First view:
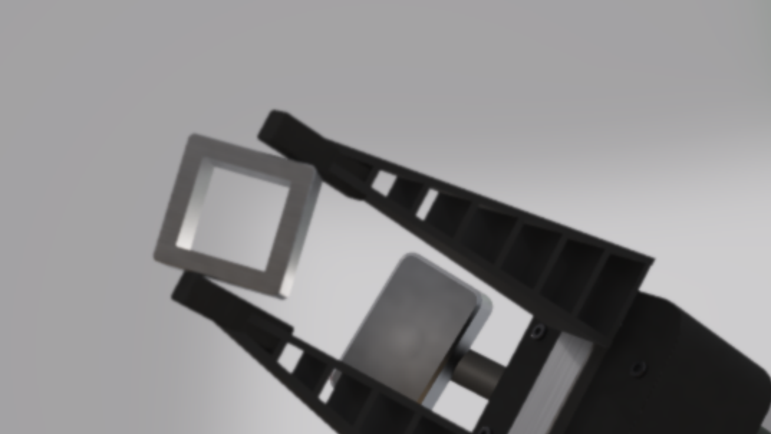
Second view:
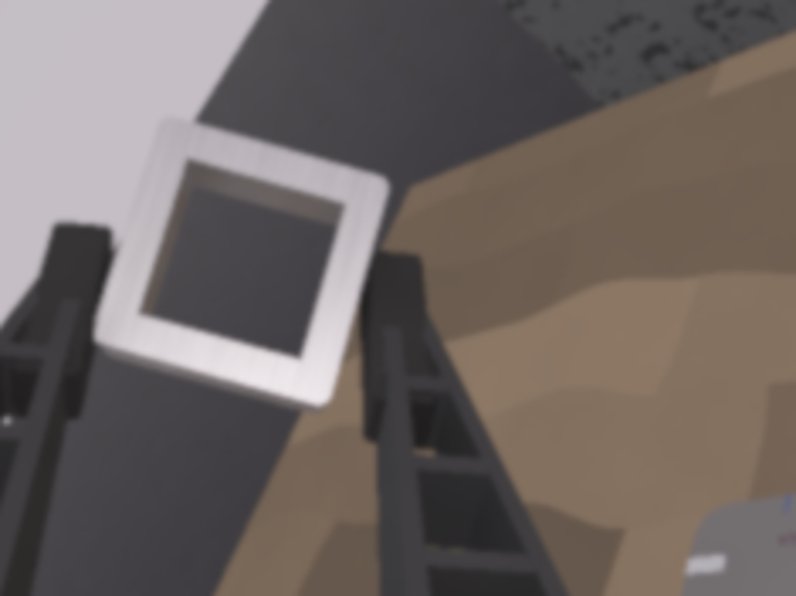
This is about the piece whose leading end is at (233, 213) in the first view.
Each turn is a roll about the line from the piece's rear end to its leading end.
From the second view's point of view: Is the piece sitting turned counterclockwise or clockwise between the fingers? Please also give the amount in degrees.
Clockwise, 11°
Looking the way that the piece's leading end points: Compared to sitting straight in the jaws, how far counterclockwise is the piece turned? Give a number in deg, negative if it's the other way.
-11
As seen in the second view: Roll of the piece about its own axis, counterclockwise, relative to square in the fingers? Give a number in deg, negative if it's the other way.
-11
